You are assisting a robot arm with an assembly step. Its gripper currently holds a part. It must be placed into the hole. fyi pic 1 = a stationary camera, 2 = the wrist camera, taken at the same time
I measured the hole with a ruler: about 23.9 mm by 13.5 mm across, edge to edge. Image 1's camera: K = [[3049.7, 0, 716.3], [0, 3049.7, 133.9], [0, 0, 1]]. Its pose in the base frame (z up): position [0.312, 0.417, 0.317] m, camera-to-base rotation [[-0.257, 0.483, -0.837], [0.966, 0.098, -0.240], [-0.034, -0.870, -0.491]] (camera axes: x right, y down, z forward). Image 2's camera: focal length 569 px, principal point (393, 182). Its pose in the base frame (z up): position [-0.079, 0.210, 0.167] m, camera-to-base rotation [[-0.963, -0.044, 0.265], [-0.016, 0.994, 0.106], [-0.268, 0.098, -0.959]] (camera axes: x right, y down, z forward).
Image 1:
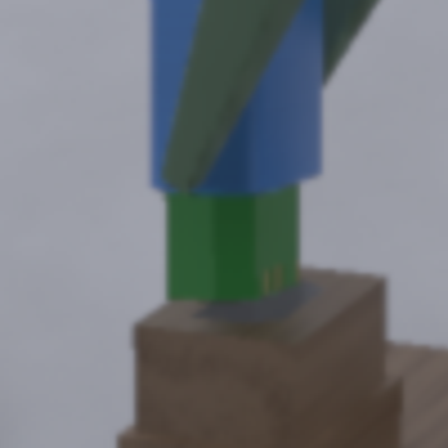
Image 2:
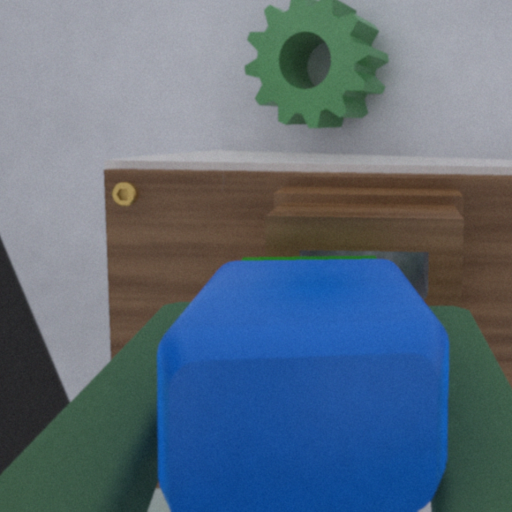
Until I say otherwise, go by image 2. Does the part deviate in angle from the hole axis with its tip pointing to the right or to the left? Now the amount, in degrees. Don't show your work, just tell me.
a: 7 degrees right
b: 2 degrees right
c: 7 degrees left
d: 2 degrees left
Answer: c
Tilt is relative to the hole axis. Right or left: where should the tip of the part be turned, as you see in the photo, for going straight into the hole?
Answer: right
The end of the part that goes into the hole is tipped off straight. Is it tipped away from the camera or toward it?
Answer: away
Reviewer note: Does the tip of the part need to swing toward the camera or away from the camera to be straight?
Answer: The tip needs to swing 6° toward the camera.
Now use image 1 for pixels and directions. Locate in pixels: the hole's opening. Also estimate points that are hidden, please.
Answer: (263, 299)
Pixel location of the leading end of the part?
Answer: (238, 290)
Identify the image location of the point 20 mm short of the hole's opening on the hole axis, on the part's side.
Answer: (263, 172)
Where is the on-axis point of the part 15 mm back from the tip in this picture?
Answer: (237, 190)
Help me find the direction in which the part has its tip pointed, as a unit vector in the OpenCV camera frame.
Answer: [-0.01, 0.99, 0.10]
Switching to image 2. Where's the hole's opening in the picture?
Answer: (363, 286)
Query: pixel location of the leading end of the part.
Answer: (310, 291)
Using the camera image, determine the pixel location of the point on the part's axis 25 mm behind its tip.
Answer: (309, 335)
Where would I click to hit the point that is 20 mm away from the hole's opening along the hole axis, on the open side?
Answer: (357, 324)
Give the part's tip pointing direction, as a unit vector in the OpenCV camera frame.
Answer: [-0.14, -0.05, 0.99]
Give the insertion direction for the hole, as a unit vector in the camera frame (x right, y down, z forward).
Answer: [0.00, -0.11, 0.99]
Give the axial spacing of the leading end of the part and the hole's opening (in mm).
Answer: 4
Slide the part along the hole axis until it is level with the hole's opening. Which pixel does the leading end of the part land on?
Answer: (313, 285)
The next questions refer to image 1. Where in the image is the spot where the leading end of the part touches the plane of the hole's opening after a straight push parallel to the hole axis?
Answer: (238, 316)
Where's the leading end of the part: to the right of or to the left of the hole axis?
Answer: Left
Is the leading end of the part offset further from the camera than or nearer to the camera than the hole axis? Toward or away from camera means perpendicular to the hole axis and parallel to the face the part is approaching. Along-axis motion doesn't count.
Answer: Nearer
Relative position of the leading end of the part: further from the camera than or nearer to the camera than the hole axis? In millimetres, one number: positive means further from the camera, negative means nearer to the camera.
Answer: -9
